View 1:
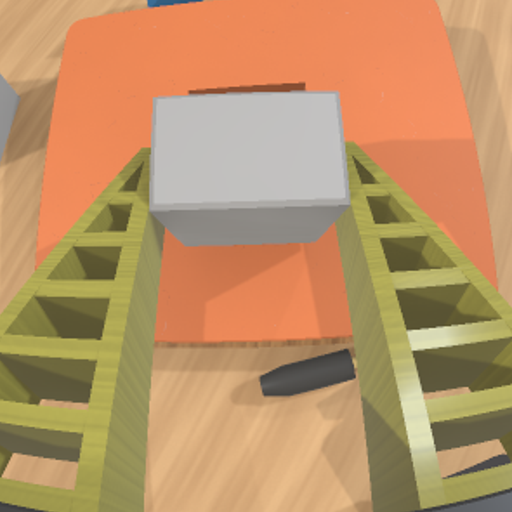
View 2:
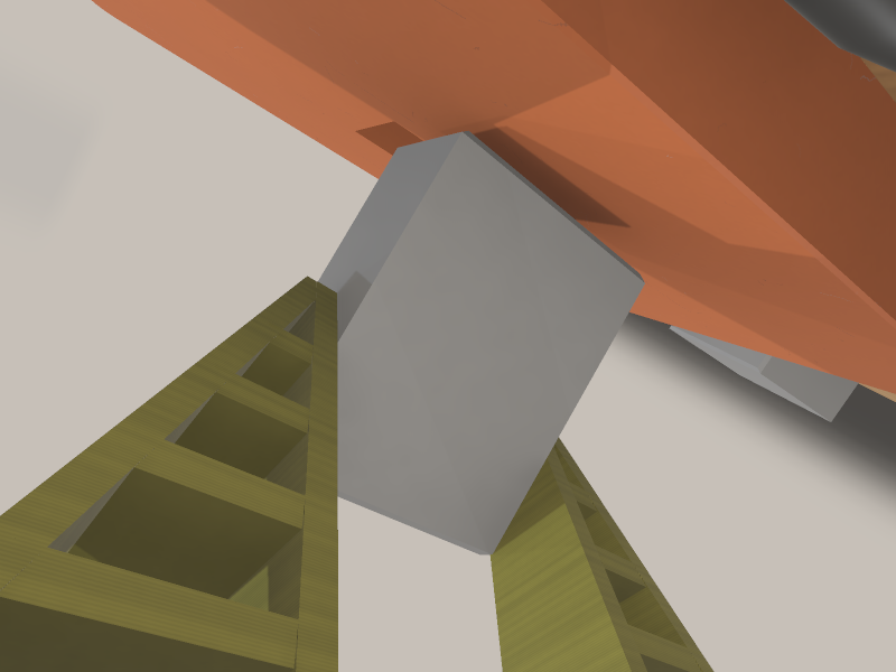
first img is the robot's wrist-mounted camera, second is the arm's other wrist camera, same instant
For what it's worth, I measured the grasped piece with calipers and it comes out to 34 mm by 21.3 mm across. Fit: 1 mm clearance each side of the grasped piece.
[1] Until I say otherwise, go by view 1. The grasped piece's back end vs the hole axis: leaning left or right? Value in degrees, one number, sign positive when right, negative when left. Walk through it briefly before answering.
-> Leading end at (249, 205)
30 mm back along its center line: (248, 171)
If it were straight, that would be at (237, 164)
The difference has a component of 9.5 px right
At about 4.97 px/mm, that's 9.5 / 4.97 = 1.9 mm
Its back end leans asin(1.9 / 30) = 4° that way, so its leading end points left
Answer: 4

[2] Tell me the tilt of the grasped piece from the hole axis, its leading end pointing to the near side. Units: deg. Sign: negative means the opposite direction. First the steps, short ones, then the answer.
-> Leading end at (249, 205)
30 mm back along its center line: (248, 171)
If it were straight, that would be at (237, 164)
The difference has a component of 8.9 px to the near side
At about 4.62 px/mm, that's 8.9 / 4.62 = 1.9 mm
Its back end leans asin(1.9 / 30) = 4° that way, so its leading end points to the far side
Answer: -4

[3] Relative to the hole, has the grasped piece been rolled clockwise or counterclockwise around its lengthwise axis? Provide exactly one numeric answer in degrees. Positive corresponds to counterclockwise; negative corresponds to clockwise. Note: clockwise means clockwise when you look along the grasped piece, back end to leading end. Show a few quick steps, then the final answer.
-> Across its leading end, its midline runs from (188, 207) to (309, 203)
Matched to the hole, that would run from (188, 207) to (309, 203)
So it's rolled about 0°
Answer: 0

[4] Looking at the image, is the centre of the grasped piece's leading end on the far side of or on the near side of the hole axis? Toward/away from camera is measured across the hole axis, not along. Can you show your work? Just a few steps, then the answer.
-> View 1: leading end at (249, 205), hole at (247, 119)
View 2: leading end at (522, 208), hole at (456, 182)
Let g be the gap along the axis, d the offset away from view 1's camera, and s the offset to the right in view 1
s ≈ -4.7 mm
In view 1 it looks -22.2 mm out along the axis: 0.46 g + 0.89 d + 0.03 s = -22.2
In view 2 it looks -1.2 mm out along the axis: 0.98 g + 0.19 d - 0.04 s = -1.2
Solving: g = 3.8 mm, d = -26.7 mm
Answer: near side

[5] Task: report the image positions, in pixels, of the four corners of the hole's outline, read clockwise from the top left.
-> (188, 90), (305, 82), (311, 152), (186, 160)

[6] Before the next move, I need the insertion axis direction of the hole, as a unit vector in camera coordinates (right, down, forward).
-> [0.10, 0.28, 0.95]

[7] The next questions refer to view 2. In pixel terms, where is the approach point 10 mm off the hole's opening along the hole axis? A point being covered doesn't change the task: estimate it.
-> (431, 231)

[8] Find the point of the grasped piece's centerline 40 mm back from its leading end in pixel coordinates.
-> (379, 455)

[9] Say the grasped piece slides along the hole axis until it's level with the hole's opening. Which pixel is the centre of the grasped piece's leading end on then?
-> (534, 184)

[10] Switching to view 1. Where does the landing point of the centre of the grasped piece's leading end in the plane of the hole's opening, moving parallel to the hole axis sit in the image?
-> (250, 209)

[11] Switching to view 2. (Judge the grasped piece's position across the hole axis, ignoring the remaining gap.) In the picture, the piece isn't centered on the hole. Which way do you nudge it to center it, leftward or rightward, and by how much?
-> Leftward, 11.1 mm

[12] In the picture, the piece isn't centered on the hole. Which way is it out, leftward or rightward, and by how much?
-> Rightward, 11.1 mm

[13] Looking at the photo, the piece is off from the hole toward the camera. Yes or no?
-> Yes
